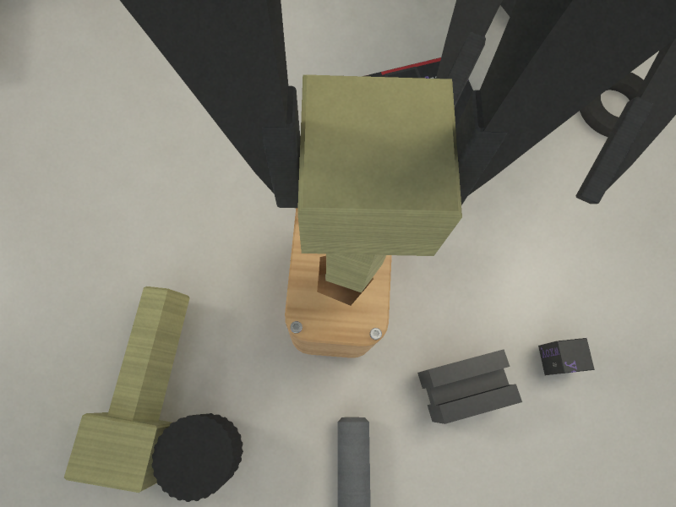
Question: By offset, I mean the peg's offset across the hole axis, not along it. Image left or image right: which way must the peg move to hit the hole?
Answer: Image left

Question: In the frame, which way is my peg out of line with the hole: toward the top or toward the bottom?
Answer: bottom

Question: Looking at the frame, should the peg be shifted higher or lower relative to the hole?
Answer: Higher

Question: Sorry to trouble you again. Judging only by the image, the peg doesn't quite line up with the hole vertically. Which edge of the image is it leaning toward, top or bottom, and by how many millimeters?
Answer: Bottom, 2 mm

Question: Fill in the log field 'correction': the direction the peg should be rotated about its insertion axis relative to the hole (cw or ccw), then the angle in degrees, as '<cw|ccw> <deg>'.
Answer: cw 4

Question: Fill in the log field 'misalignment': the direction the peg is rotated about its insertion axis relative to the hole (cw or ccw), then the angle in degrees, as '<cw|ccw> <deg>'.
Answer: ccw 4

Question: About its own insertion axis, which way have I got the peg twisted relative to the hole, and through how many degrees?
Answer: Counterclockwise, through 4 degrees.
